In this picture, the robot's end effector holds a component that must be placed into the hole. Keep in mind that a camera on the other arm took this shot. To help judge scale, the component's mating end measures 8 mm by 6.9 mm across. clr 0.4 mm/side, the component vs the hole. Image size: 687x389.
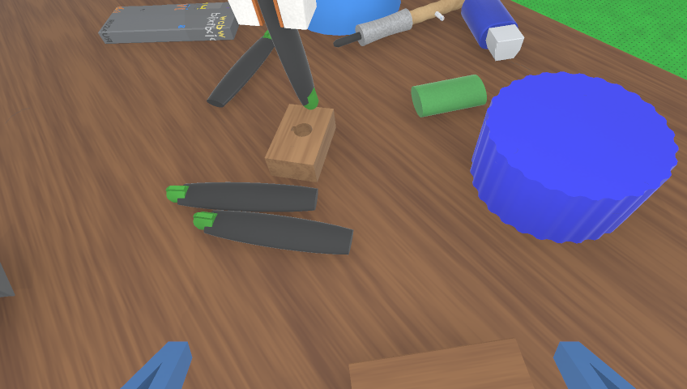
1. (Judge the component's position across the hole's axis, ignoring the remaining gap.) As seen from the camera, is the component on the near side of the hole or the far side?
far

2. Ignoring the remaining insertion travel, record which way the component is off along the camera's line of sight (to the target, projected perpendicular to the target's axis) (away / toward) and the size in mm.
Away, 10.7 mm

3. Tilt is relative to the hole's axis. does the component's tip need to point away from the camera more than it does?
no

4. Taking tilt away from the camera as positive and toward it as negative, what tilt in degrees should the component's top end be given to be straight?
+3°

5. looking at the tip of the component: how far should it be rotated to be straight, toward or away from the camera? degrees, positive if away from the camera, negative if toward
-3°

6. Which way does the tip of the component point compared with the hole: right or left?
Right

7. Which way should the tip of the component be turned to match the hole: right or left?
Left

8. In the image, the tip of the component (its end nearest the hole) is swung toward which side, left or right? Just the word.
right

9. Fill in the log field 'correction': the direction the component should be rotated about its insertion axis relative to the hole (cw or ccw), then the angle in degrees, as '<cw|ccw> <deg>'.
ccw 11

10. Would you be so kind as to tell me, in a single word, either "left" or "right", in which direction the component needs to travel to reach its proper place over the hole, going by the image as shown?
left
